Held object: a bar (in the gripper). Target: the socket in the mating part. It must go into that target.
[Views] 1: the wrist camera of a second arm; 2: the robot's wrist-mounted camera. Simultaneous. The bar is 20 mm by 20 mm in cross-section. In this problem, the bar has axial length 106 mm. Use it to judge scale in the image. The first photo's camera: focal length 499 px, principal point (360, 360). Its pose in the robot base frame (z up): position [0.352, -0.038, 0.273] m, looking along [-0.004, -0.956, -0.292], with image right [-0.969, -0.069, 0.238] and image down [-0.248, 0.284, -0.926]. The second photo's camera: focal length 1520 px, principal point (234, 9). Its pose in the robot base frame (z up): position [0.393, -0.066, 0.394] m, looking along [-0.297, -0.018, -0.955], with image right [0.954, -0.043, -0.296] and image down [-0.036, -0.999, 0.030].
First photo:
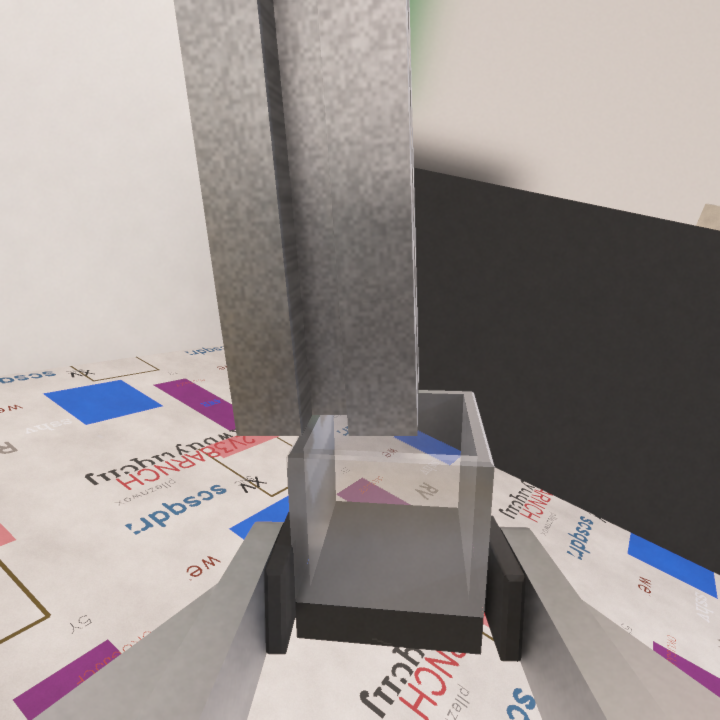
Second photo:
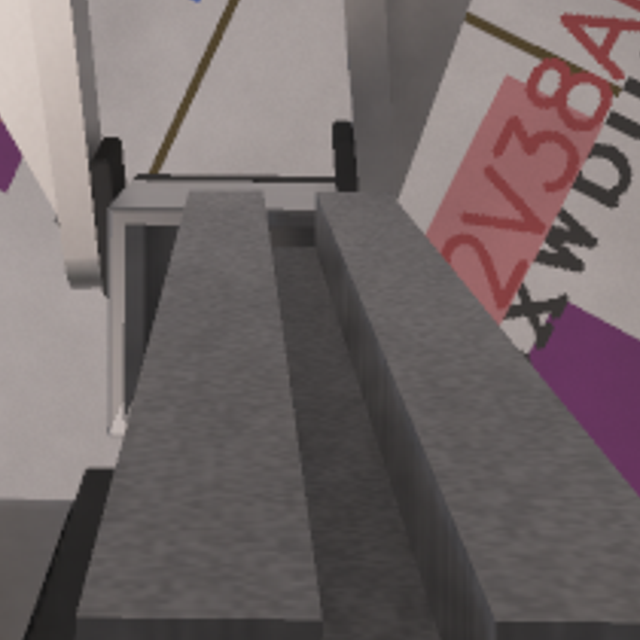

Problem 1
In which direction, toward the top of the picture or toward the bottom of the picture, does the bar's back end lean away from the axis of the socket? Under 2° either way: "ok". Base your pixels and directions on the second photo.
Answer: ok

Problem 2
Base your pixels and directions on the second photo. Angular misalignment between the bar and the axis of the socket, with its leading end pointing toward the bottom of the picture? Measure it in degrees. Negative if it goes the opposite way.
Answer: 1

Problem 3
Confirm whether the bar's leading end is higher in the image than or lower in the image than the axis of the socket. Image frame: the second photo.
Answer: higher

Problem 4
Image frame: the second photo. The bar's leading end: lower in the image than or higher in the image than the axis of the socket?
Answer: higher

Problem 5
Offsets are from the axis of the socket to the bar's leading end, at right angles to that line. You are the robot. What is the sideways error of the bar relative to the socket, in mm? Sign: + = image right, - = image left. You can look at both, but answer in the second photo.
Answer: +6.7 mm

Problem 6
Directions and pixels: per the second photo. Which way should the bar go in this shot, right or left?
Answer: It should go left.

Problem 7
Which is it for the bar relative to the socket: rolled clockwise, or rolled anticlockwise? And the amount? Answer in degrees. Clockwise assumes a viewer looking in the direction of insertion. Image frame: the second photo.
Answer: 0°

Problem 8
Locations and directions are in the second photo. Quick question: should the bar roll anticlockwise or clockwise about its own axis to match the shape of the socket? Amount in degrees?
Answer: 0°

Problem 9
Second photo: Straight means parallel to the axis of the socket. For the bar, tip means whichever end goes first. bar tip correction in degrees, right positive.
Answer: 3
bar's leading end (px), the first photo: (339, 401)
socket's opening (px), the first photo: (393, 417)
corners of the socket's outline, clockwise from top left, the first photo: (332, 390), (463, 394), (477, 456), (303, 448)
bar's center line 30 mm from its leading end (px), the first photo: (320, 147)
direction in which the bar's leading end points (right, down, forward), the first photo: [0.06, 0.95, 0.30]
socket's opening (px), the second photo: (223, 325)
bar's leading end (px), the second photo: (288, 291)
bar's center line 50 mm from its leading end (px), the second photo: (313, 432)
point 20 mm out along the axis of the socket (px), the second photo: (211, 376)
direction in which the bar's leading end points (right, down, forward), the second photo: [0.00, 0.00, 1.00]
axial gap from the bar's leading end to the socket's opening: 3.9 mm
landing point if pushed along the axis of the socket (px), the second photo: (289, 283)
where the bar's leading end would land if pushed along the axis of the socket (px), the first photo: (340, 429)

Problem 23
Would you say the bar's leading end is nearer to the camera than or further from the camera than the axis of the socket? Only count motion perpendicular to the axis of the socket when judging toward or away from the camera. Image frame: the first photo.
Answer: nearer
